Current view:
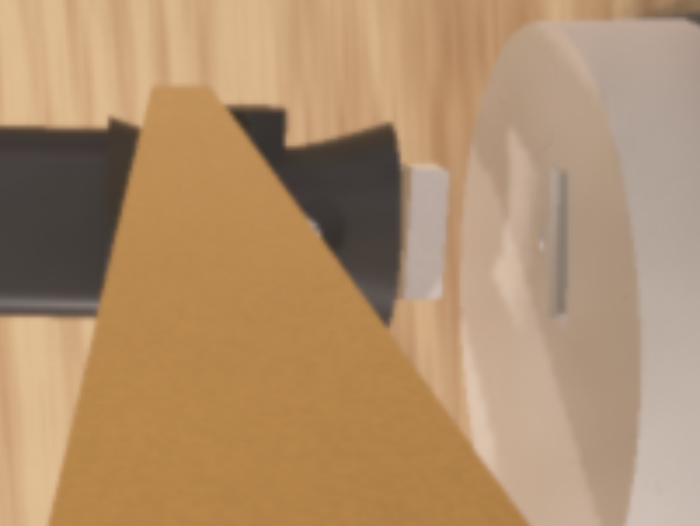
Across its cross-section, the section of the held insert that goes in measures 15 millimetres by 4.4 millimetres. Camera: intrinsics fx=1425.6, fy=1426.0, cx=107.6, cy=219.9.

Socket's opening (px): (558, 246)
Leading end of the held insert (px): (441, 231)
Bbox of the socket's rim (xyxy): [550, 171, 566, 322]
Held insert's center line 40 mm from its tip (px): (92, 223)
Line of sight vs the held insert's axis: 77 deg
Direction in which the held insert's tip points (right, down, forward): [1.00, 0.02, 0.00]
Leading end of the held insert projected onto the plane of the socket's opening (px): (519, 230)
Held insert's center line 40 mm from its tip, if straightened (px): (92, 238)
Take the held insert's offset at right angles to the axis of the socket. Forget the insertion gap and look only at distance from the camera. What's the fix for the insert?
Move it toward the camera.
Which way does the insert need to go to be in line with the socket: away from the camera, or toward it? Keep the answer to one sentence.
It needs to go toward the camera.
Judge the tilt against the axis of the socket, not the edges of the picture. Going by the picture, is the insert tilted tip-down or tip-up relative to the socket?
tip-down
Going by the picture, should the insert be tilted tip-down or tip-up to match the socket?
tip-up
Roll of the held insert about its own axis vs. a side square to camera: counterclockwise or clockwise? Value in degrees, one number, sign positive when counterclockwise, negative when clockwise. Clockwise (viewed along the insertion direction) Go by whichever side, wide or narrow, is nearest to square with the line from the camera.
-9
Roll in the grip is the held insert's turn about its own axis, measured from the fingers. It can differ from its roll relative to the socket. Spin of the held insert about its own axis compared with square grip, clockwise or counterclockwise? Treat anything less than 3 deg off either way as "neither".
Counterclockwise
